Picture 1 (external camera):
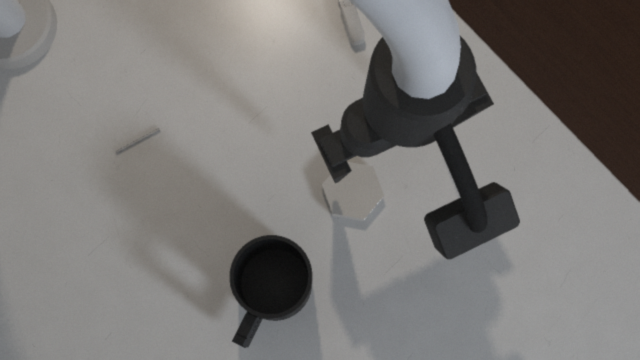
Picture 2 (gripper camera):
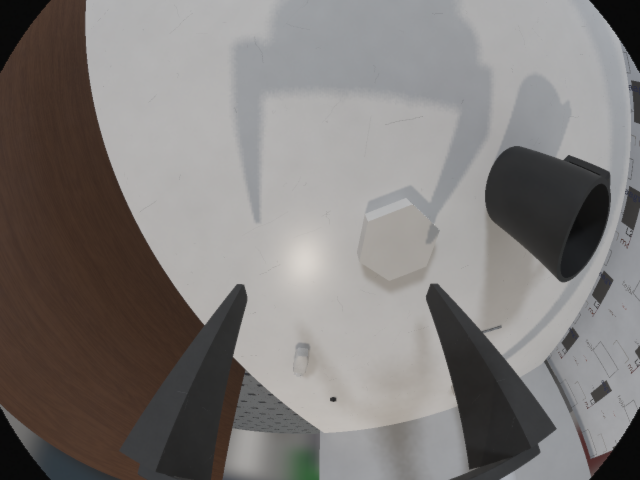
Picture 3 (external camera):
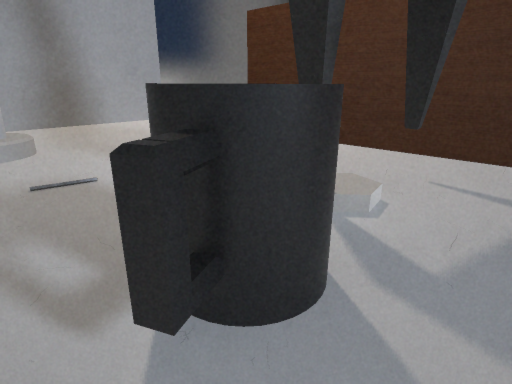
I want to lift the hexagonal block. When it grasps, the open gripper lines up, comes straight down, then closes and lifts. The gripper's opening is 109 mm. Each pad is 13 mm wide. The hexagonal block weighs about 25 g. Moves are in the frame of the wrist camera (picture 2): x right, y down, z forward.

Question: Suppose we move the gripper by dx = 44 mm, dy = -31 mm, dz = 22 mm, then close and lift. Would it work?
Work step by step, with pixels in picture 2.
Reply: Open fingertips: (320, 238) and (464, 239)
Their height above the table: 6 mm
Way in: clear.
The fingers overlap it by 6 mm from their tips.
Width at the pads: 52 mm
Once gripped, the pads press on it about 5° from head-on.
Weight: about 25 g
Center of mass: (397, 241), 3 mm horizontally from the middle of where it's gripped
The pads can hold that.
Answer: Yes

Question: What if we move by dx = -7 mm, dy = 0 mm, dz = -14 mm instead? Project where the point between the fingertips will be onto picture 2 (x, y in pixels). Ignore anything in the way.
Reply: (328, 300)
